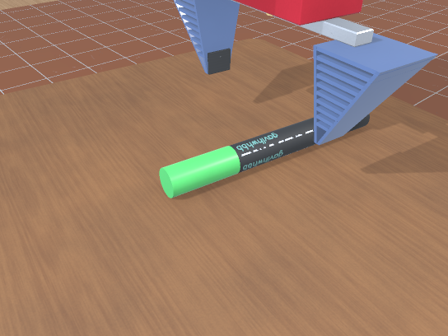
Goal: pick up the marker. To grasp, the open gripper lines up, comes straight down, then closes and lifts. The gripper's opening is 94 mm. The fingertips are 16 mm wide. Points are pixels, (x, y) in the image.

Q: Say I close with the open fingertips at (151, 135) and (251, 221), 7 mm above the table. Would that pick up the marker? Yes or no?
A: Yes
